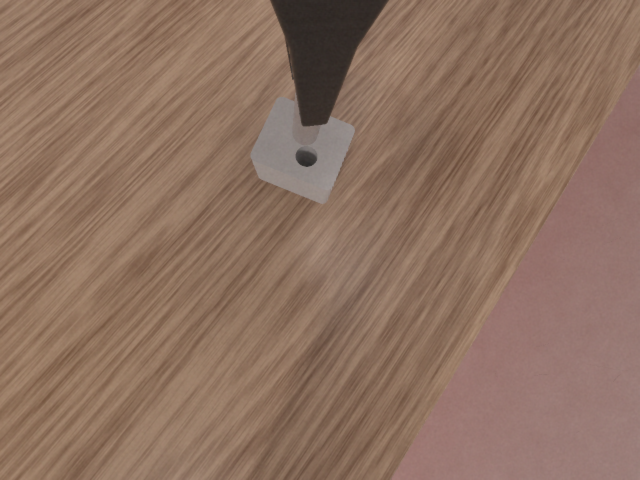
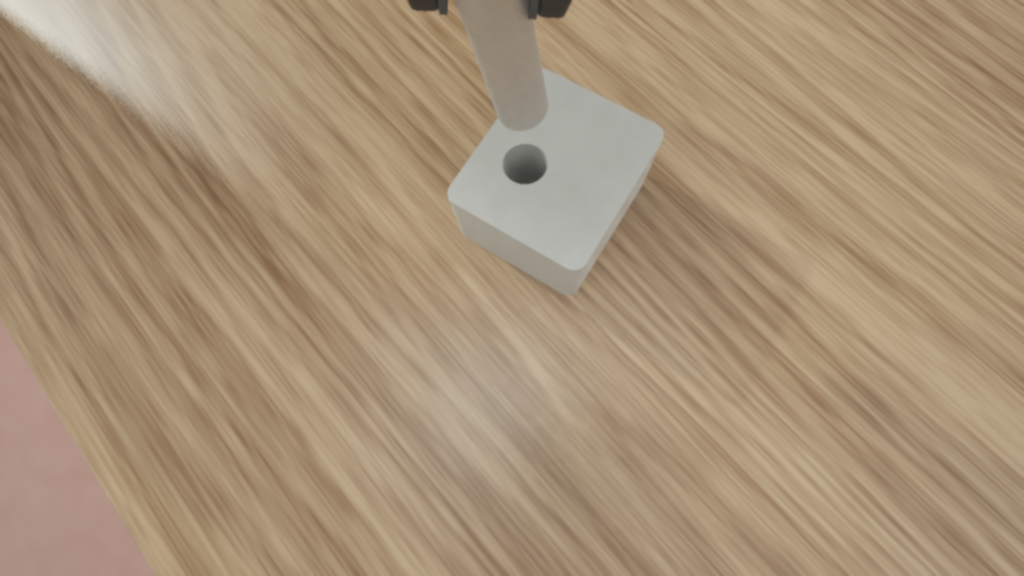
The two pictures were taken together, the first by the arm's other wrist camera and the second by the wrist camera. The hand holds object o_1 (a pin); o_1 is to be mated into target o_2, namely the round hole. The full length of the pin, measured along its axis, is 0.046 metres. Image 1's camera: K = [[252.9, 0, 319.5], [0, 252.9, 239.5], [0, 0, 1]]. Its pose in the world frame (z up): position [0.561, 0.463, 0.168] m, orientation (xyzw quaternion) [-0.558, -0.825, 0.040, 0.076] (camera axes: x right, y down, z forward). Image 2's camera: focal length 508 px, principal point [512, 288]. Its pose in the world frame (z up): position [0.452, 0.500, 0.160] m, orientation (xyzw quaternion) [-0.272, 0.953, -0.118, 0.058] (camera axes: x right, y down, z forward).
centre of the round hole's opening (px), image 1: [306, 156]
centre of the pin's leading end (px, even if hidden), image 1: [304, 133]
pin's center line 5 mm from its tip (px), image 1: [305, 128]
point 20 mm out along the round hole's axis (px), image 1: [307, 137]
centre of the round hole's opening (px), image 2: [525, 163]
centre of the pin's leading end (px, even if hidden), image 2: [522, 109]
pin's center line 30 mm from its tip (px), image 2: [498, 20]
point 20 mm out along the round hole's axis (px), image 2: [523, 124]
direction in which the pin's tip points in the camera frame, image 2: [0.17, 0.21, 0.96]
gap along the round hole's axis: 24 mm
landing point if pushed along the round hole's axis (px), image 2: [524, 159]
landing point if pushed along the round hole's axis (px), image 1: [304, 156]
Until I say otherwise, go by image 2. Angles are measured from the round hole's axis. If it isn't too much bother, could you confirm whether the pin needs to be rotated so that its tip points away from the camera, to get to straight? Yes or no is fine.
No
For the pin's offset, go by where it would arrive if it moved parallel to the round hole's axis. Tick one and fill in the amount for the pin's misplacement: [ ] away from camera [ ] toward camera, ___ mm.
Away from camera, 2 mm
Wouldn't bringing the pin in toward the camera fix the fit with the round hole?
Yes
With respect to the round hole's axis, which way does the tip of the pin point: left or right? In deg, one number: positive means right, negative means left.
7
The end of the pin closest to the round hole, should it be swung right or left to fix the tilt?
It should be swung left.
